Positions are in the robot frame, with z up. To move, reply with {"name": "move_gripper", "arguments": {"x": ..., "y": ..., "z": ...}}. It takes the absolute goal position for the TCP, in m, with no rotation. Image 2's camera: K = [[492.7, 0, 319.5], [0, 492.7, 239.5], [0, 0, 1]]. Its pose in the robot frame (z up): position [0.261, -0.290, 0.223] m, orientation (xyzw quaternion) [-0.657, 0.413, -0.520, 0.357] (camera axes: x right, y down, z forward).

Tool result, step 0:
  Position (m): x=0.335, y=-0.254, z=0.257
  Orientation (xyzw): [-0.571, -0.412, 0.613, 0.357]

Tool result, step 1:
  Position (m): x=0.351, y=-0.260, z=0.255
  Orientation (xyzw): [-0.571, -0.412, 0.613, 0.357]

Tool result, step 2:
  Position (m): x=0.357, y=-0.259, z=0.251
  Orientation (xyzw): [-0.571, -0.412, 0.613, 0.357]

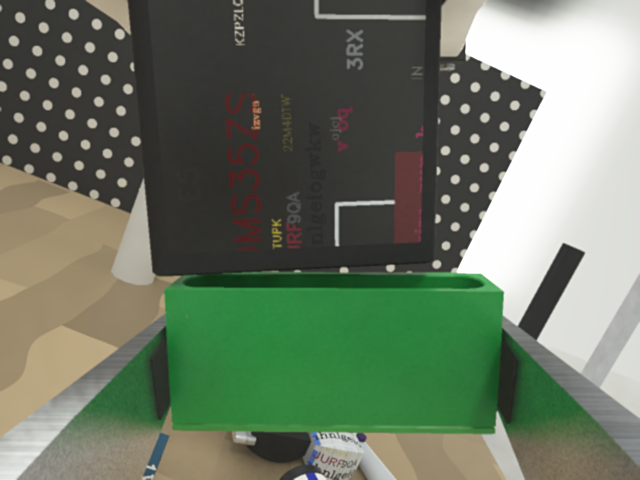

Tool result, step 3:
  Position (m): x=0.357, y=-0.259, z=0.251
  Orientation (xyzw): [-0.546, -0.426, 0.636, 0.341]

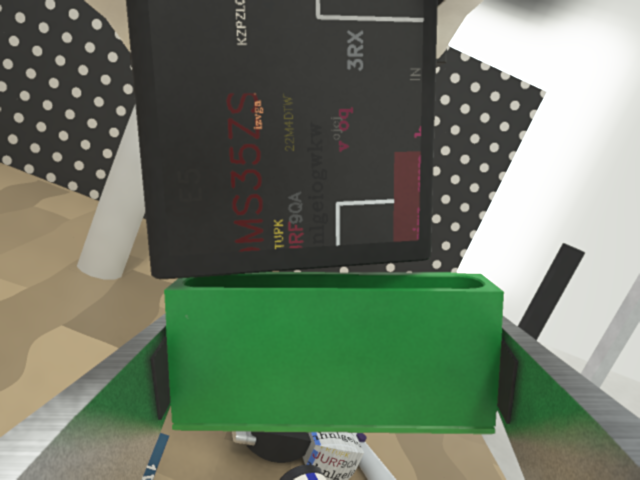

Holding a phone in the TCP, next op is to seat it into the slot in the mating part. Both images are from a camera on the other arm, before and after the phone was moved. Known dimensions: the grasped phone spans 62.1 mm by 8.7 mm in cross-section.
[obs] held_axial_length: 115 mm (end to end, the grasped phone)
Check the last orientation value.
[-0.546, -0.426, 0.636, 0.341]
